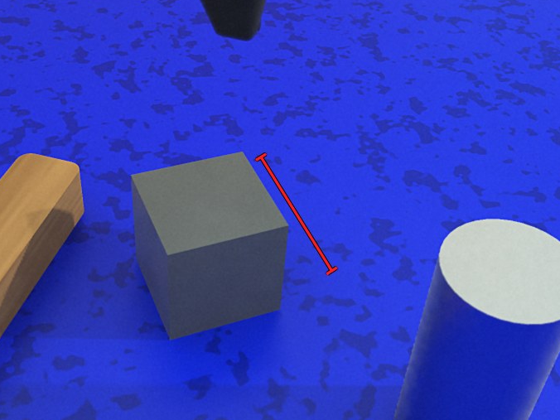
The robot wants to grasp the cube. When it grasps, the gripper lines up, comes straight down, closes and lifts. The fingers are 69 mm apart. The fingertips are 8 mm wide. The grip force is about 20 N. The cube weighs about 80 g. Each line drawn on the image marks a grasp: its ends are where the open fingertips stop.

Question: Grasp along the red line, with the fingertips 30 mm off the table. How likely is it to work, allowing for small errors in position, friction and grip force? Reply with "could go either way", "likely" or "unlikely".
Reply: unlikely
